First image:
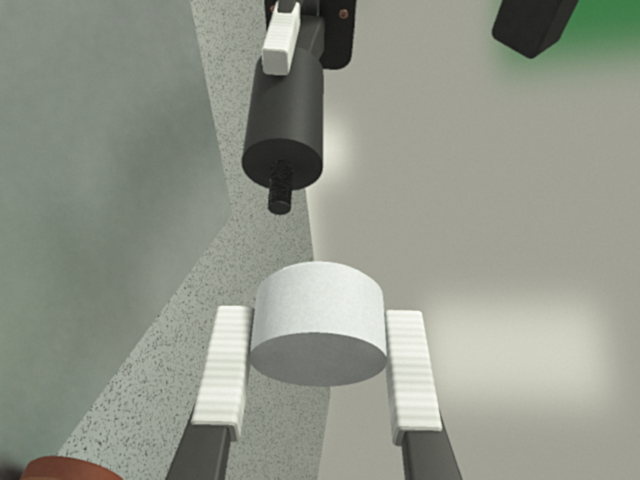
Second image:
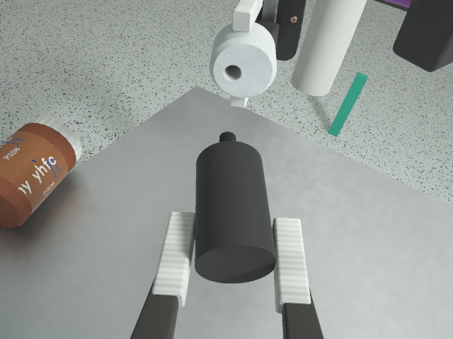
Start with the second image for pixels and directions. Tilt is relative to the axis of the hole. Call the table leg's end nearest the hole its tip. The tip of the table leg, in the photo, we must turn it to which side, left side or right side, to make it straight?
right
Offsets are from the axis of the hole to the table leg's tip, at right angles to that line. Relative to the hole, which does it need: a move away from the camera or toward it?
toward
